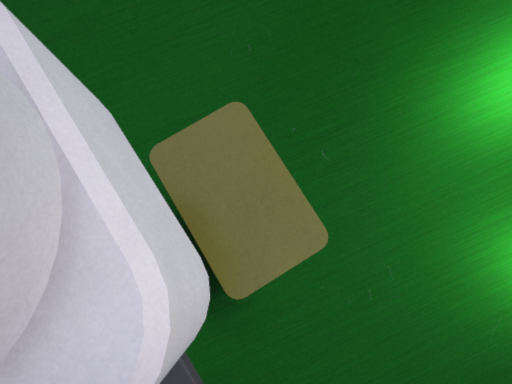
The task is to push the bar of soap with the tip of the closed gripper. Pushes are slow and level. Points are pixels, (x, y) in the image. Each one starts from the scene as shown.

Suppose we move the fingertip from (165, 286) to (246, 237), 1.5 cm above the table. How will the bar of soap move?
It slides, and turns counterclockwise by about 15° (seen from above).

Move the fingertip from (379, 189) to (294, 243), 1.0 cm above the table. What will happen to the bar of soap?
It slides, and turns clockwise by about 25° (seen from above).

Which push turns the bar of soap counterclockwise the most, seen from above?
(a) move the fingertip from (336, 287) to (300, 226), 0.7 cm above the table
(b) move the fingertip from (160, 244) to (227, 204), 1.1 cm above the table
(a)

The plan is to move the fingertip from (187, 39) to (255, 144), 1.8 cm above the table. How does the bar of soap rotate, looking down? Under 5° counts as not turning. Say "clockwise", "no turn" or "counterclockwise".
clockwise

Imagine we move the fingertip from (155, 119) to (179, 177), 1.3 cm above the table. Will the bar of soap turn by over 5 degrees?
Yes.

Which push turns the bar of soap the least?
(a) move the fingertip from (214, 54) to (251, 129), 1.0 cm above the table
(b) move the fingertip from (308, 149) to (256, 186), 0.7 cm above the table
(b)
